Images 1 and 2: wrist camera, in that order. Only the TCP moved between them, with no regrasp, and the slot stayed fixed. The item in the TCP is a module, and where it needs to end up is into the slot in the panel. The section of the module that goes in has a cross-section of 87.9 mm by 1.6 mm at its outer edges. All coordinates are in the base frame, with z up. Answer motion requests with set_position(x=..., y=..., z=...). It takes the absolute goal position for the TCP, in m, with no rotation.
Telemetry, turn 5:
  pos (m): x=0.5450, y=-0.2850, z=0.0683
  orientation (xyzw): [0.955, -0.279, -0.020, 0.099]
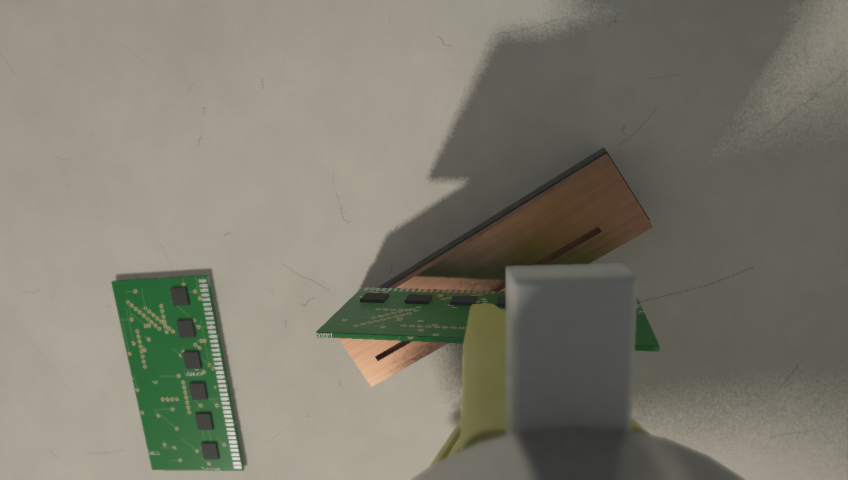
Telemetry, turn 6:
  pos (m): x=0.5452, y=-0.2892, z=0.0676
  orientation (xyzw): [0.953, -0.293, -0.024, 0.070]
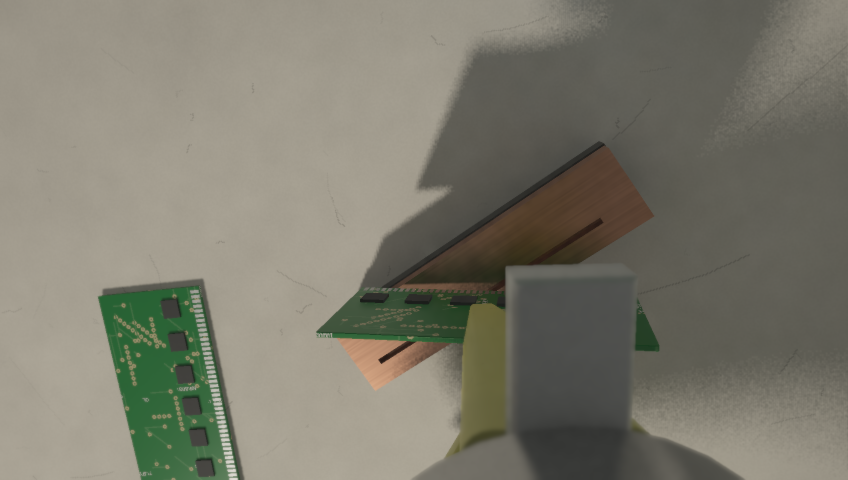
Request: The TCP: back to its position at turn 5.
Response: set_position(x=0.5450, y=-0.2850, z=0.0683)

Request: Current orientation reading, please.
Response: [0.953, -0.293, -0.024, 0.070]
